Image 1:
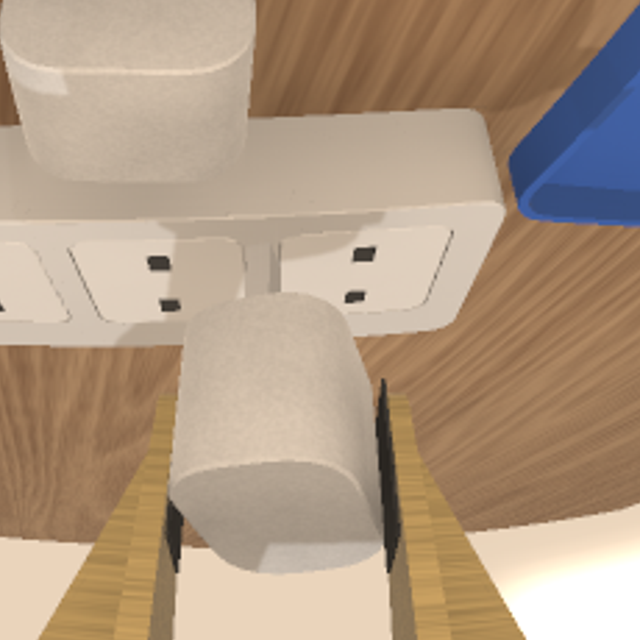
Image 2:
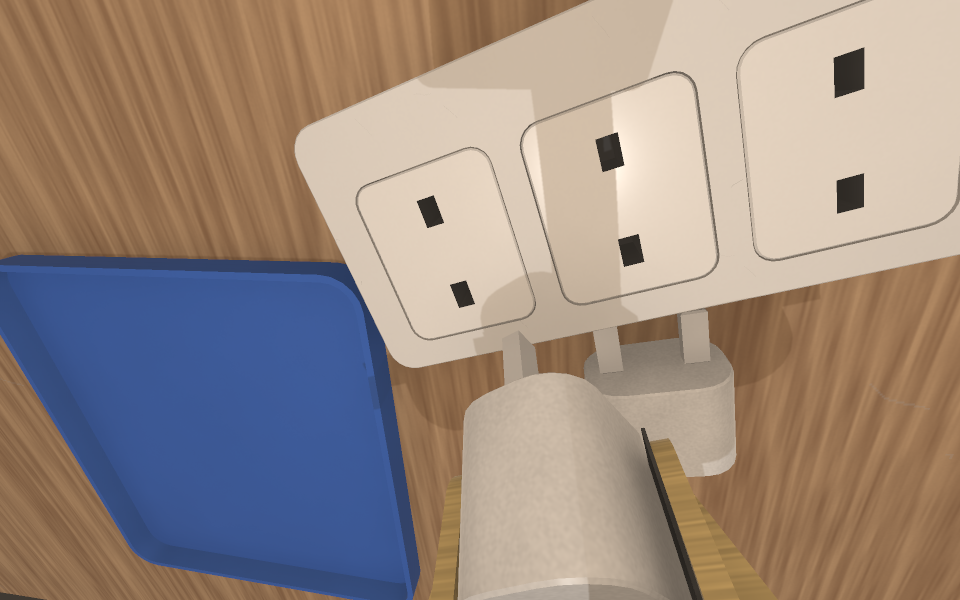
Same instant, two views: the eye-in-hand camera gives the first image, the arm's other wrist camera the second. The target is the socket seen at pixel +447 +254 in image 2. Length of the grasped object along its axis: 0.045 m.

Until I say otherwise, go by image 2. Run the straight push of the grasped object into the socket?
Not yet. Tilt the grasped object's back end 13.4° left and 13.6° to the near side, pivoting on its tip. Turn it 16.3° clockwise, as seen from its back end. Shift the grasped object 30 mm left and 12 mm to the near side. Then slide it straight in.
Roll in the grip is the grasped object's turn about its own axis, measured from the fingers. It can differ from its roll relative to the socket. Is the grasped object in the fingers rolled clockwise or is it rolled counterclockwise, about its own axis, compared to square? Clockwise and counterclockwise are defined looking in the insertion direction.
Counterclockwise
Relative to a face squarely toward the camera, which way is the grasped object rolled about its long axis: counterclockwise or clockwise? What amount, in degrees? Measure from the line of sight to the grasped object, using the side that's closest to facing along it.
25.5° counterclockwise
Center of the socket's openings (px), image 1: (359,276)
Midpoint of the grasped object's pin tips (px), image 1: (282,296)
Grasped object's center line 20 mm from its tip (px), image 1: (282,387)
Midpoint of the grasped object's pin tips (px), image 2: (545,367)
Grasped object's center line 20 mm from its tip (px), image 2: (559,452)
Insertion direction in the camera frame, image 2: [0.17, -0.42, 0.89]
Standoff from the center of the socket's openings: 15 mm
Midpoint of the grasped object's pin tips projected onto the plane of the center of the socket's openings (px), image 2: (547,334)
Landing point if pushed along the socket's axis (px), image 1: (277,221)
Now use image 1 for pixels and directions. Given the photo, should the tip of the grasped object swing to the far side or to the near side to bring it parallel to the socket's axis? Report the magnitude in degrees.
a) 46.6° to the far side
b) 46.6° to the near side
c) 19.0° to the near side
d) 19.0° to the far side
c
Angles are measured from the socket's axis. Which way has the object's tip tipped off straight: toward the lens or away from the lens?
Away from the lens, by 19.0°.
